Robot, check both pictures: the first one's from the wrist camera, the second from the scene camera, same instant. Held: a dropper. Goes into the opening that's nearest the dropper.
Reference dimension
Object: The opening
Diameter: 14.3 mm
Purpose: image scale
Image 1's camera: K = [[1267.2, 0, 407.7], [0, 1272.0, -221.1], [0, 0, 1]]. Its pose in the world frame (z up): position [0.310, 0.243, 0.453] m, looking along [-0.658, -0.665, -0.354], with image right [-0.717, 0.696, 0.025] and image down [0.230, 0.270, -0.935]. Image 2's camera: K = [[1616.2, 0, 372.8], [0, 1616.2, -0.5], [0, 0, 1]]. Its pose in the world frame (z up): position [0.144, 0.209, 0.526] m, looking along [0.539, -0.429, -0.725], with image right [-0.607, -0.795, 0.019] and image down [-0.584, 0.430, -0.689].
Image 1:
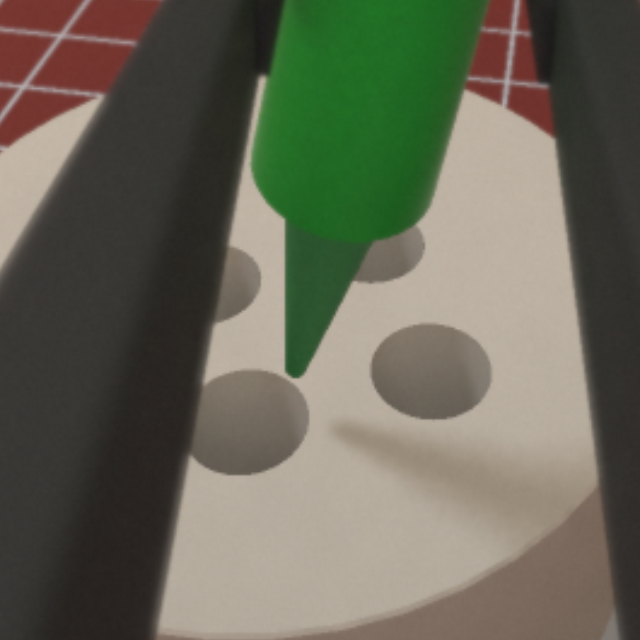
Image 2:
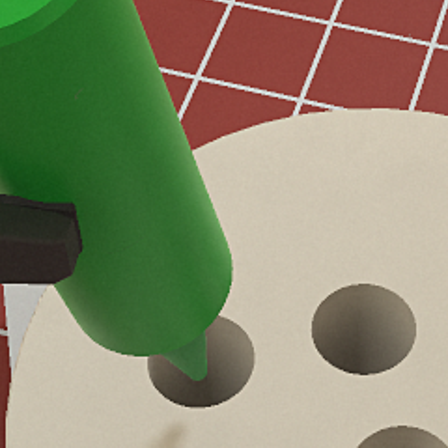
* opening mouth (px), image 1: (245, 420)
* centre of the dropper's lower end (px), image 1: (295, 368)
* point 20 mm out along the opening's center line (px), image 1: (241, 276)
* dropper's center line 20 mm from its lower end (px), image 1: (327, 237)
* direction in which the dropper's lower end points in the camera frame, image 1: [-0.20, 0.88, 0.43]
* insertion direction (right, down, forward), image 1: [-0.02, 0.93, 0.35]
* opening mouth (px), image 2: (201, 359)
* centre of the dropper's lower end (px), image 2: (198, 371)
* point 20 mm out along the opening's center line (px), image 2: (191, 274)
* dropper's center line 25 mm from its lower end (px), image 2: (158, 292)
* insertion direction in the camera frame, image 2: [-0.02, 0.69, 0.72]
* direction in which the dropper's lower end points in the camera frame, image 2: [0.09, 0.55, 0.83]
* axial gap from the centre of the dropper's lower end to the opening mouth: 6.5 mm
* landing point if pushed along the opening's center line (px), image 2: (201, 397)
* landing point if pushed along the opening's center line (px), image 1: (295, 413)
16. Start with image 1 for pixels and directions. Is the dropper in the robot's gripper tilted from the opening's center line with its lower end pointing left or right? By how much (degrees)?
left, 9.7°
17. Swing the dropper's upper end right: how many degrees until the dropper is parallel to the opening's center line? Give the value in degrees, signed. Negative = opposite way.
-9.7
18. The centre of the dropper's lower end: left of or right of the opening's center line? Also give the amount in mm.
right, 5.6 mm
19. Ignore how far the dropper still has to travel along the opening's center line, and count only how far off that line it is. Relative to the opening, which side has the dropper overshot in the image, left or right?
Right
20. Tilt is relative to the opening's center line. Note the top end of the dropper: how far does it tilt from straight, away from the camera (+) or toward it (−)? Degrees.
-6.5°
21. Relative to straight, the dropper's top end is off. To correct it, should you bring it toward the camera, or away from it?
away
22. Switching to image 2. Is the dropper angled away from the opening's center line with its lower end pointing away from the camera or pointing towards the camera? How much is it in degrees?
away, 8.5°
